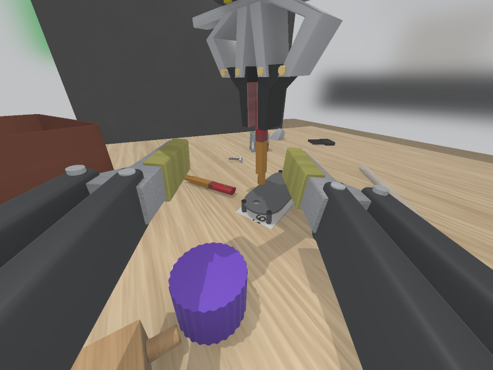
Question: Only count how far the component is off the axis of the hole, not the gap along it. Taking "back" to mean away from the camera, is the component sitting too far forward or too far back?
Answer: too far back
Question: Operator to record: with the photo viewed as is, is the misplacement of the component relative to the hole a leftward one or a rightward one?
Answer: Rightward
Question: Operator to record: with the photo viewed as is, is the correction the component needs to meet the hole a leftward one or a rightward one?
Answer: Leftward
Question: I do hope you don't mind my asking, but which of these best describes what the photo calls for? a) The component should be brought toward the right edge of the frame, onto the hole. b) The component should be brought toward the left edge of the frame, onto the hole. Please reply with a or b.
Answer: b
